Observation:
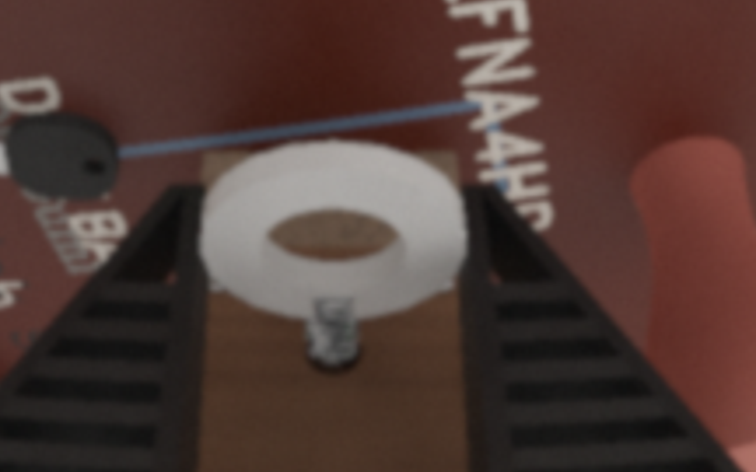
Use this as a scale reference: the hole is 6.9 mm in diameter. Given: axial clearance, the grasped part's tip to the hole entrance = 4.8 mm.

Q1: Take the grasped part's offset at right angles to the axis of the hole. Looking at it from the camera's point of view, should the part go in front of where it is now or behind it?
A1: behind
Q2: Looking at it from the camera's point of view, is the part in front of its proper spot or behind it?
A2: front
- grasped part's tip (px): (332, 341)
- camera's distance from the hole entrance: 14.8 cm
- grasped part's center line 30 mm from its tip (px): (333, 184)
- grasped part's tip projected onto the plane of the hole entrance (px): (332, 363)
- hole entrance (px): (332, 351)
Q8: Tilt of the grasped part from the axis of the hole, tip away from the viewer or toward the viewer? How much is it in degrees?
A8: away, 3 degrees
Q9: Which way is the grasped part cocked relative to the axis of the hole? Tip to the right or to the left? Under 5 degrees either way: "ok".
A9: ok
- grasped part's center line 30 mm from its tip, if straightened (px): (332, 173)
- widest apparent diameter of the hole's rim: 58 px
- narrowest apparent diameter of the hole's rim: 48 px
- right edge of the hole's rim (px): (362, 351)
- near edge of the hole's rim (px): (332, 375)
